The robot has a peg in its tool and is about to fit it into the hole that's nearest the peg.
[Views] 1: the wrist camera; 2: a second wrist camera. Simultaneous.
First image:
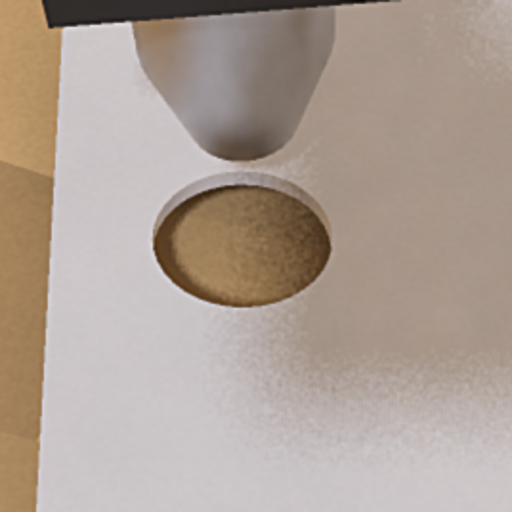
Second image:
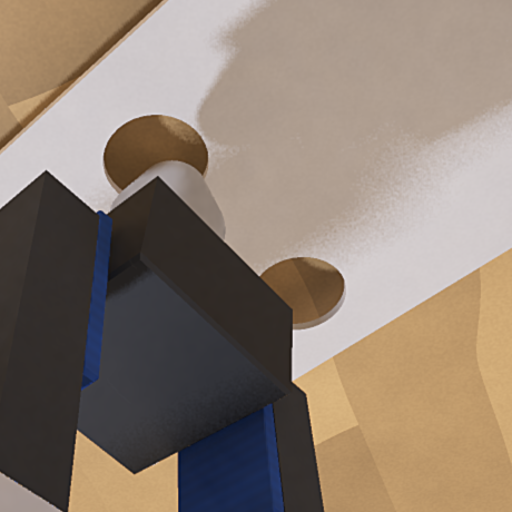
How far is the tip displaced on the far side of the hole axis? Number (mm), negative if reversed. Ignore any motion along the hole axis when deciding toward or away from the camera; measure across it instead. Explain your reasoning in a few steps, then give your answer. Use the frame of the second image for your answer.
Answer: The second image: tip at (173, 190), hole at (155, 162)
The first image: tip at (243, 116), hole at (242, 237)
Let g be the gap along the axis, d the offset away from the second image's camera, and s the offset to the right in the second image
s ≈ 2.8 mm
In the second image it looks 4.3 mm out along the axis: 0.52 g + 0.86 d - 0.02 s = 4.3
In the first image it looks 11.2 mm out along the axis: 0.67 g - 0.48 d + 0.57 s = 11.2
Solving: g = 12.5 mm, d = -2.5 mm
Final answer: -2.5
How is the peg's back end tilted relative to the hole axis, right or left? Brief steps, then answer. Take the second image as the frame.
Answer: Tip at (173, 190)
30 mm back along its center line: (149, 310)
If it were straight, that would be at (176, 312)
The difference has a component of 27.0 px left
At about 7.48 px/mm, that's 27.0 / 7.48 = 3.6 mm
Its back end leans asin(3.6 / 30) = 7° that way, so its tip points right
Final answer: left
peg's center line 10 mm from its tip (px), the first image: (235, 40)
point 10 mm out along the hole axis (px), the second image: (155, 194)
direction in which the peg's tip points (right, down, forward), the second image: [0.13, -0.64, 0.76]
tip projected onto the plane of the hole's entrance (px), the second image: (172, 149)
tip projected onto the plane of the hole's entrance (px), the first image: (242, 209)
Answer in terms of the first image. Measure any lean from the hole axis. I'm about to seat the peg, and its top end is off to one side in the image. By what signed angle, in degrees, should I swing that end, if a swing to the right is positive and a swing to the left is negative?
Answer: 5°
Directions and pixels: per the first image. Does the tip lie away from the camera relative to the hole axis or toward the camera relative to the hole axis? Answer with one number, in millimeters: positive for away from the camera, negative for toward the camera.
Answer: 3.8
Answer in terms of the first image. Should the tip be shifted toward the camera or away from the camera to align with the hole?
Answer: toward
